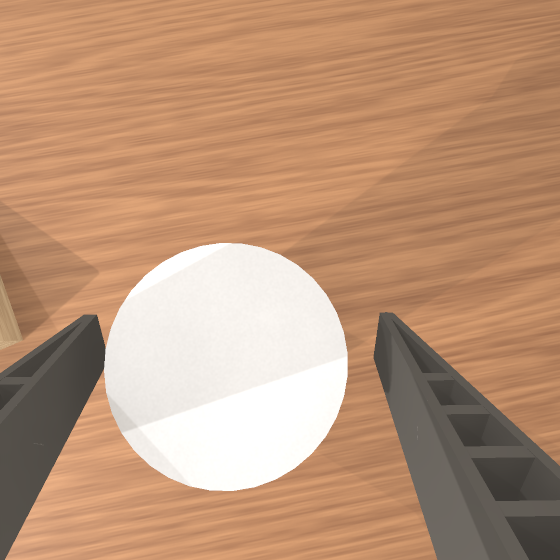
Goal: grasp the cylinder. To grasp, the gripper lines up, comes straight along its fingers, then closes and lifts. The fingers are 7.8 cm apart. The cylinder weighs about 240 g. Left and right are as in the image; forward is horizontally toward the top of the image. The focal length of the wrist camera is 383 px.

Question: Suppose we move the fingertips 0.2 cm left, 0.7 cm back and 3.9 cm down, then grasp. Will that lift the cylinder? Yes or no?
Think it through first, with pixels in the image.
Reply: Open fingertips: (142, 353) and (345, 351)
Their height above the table: 4.9 cm
Way in: clear.
The fingers overlap it by 5.9 cm from their tips.
Width at the pads: 5.6 cm
Once gripped, the pads press on it head-on.
Weight: about 240 g
Center of mass: (244, 349)
The pads can hold that.
Answer: Yes

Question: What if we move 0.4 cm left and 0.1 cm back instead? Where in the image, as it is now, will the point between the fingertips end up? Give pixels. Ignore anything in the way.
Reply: (227, 340)

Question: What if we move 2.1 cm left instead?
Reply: (165, 336)
